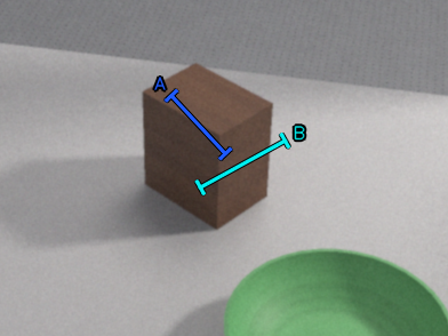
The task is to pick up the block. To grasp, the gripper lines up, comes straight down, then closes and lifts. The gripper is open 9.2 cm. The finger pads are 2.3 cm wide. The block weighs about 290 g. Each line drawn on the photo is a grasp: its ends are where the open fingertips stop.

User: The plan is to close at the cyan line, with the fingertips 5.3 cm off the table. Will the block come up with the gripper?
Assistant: Yes.
